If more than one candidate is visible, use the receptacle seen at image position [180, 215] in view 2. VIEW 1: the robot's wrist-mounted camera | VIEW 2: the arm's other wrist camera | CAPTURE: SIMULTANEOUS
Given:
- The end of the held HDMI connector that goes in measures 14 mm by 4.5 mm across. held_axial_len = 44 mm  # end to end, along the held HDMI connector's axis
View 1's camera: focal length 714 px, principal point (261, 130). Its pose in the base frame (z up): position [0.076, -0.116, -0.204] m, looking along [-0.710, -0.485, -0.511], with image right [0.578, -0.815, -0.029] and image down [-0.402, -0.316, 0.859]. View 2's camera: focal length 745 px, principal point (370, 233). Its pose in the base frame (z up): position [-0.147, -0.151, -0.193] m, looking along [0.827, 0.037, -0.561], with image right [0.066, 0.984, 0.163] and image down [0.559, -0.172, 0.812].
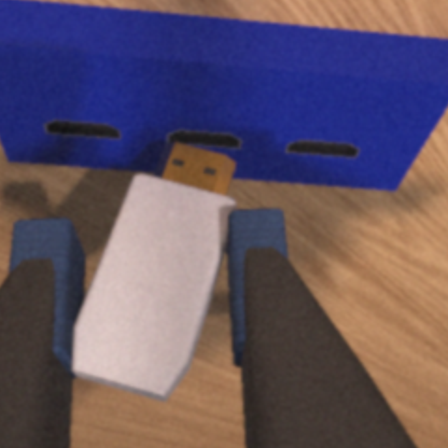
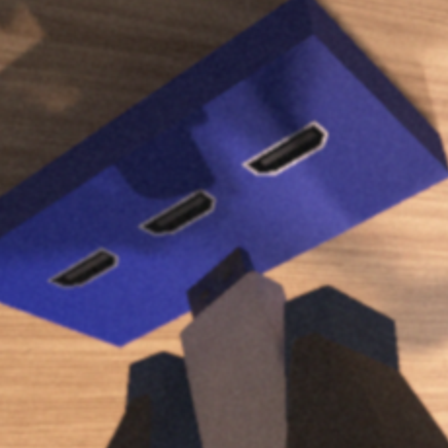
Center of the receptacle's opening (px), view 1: (204, 138)
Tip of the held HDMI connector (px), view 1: (200, 153)
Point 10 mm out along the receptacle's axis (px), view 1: (201, 181)
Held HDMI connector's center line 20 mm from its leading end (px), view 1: (167, 248)
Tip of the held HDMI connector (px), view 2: (220, 272)
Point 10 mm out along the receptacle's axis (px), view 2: (181, 260)
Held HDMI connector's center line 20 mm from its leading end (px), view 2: (244, 357)
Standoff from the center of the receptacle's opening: 8.6 mm
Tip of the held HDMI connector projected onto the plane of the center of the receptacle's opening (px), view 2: (218, 234)
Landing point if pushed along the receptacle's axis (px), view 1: (204, 115)
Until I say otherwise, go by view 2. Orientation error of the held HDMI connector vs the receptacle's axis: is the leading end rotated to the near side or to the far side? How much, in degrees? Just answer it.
10° to the far side
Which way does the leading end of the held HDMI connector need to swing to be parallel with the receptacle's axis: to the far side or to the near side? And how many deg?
10° to the near side
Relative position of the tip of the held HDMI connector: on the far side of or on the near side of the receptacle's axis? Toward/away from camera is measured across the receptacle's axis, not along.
Far side
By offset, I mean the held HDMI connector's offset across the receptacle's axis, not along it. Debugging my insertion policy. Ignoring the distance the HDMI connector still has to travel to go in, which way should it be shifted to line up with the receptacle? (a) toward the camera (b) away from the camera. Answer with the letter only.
a
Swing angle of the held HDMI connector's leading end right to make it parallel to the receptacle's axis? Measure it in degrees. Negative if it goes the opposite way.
9
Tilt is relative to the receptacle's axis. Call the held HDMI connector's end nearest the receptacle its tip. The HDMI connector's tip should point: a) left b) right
b
